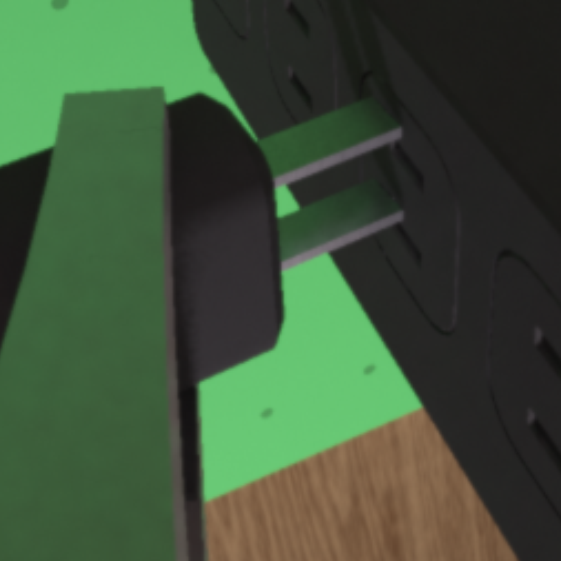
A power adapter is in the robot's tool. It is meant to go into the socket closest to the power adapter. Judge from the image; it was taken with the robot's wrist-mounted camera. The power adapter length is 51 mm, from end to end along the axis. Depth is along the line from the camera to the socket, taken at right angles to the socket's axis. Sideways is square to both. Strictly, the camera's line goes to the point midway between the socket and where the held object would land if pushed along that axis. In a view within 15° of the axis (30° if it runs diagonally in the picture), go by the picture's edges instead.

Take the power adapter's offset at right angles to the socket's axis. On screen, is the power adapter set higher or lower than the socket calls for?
higher
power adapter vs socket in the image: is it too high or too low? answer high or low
high
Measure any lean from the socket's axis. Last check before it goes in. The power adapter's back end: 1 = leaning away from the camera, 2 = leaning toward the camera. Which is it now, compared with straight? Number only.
2
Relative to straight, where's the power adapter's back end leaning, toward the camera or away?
It's leaning toward the camera.
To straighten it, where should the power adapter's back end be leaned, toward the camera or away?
It should be leaned away from the camera.
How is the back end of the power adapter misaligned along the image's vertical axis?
Tilted down
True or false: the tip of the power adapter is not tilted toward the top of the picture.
False
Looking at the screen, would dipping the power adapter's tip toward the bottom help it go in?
Yes
